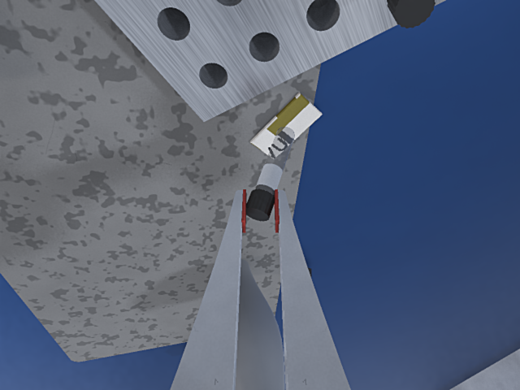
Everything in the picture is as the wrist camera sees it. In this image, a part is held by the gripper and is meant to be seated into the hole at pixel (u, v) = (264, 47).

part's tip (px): (286, 132)
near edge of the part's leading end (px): (286, 126)
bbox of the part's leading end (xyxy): [278, 126, 294, 138]
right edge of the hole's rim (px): (279, 46)
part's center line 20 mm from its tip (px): (274, 165)
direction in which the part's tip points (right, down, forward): [0.31, -0.83, 0.47]
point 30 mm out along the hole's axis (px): (264, 93)
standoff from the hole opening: 2.4 mm
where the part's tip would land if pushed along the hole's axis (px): (286, 129)
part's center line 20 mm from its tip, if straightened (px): (288, 162)
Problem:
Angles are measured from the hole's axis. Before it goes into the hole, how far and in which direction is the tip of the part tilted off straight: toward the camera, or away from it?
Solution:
8° toward the camera
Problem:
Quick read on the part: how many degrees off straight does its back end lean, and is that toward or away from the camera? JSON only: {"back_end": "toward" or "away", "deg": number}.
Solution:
{"back_end": "away", "deg": 8}
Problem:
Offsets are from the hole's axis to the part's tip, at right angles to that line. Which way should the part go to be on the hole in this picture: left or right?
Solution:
left
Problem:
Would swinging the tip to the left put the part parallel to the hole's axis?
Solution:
yes
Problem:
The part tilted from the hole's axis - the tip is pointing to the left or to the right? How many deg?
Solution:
19° right
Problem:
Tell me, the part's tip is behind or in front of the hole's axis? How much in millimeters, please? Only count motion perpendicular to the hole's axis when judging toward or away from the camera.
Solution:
40.8 mm behind
